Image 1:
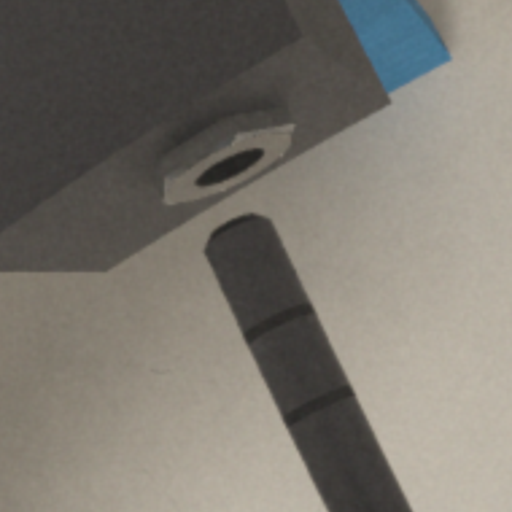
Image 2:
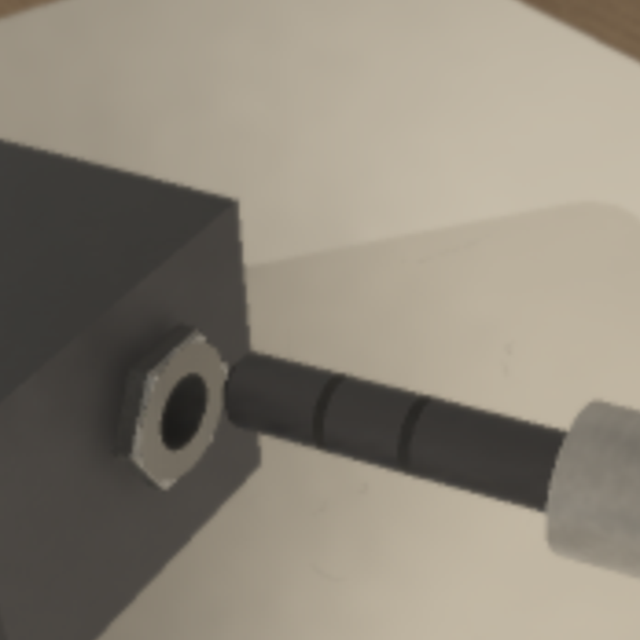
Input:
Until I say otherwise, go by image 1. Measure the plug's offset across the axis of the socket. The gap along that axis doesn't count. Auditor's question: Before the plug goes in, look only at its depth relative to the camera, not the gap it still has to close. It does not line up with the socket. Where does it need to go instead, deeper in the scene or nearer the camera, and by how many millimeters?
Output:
Deeper in the scene, 4.7 mm
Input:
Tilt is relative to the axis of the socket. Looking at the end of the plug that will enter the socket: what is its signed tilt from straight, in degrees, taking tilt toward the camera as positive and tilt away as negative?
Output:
-3°
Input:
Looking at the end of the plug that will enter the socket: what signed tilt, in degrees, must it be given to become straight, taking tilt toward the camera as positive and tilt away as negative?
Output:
3°
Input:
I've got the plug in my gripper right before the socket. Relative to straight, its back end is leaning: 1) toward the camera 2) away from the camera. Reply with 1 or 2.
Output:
1
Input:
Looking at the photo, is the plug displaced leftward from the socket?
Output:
Yes
